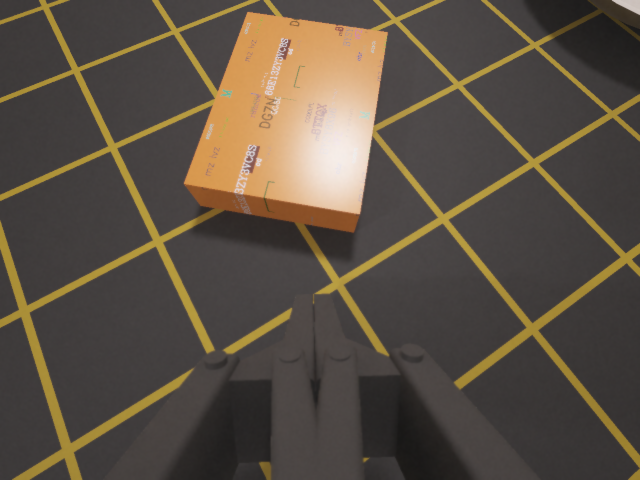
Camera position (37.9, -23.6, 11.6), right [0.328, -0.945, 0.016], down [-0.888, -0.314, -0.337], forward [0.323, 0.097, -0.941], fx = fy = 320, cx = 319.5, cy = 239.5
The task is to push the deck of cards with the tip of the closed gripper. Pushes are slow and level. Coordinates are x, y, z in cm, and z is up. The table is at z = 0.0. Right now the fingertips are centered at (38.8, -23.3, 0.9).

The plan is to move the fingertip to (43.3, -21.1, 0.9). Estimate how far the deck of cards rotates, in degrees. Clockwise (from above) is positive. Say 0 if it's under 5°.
0

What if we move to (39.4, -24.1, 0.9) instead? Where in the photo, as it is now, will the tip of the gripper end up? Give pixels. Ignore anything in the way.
(342, 316)

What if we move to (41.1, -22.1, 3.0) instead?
(299, 227)

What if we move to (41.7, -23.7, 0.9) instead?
(353, 247)

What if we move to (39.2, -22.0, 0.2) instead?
(281, 301)
